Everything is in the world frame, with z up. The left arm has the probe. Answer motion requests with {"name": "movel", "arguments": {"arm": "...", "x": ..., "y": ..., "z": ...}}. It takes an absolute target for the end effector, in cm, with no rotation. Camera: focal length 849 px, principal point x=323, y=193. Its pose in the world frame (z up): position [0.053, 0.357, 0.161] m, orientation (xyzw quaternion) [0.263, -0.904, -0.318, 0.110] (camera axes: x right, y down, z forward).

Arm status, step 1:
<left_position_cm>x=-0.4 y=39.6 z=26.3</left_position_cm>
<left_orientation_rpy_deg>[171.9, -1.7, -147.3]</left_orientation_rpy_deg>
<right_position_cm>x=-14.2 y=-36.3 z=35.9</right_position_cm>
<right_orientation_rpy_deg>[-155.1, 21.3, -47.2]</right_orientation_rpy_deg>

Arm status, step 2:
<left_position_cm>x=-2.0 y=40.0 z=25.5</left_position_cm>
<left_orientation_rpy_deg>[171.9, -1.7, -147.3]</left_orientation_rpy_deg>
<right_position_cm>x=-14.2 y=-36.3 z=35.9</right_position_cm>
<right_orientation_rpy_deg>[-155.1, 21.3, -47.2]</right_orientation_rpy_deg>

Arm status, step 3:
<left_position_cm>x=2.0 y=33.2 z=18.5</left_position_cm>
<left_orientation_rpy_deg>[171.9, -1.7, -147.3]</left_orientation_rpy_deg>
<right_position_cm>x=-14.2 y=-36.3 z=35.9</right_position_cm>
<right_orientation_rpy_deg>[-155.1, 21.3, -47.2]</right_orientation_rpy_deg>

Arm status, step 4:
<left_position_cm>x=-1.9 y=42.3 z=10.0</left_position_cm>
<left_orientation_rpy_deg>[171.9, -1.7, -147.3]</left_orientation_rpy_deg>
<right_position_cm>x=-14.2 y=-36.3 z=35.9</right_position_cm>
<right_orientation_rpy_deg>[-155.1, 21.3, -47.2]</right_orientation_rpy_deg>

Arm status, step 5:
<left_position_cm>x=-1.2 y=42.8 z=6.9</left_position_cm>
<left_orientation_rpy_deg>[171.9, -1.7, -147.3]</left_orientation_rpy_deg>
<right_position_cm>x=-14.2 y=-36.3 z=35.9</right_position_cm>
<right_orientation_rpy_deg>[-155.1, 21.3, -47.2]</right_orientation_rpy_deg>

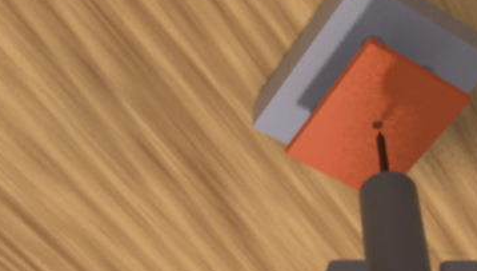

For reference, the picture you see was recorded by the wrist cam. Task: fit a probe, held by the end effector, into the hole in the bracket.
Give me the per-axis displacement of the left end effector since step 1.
x=-0.8 y=3.2 z=-19.4

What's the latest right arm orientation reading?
[-155.1, 21.3, -47.2]

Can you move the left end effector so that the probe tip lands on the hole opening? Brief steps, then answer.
Now at x=-1.2 y=42.8 z=6.9
Move by x=0.0 y=0.0 z=-0.2
x: -1.2 + 0.0 = -1.2
y: 42.8 + 0.0 = 42.8
z: 6.9 - 0.2 = 6.7
Final answer: {"name": "movel", "arguments": {"arm": "left", "x": -1.2, "y": 42.8, "z": 6.7}}
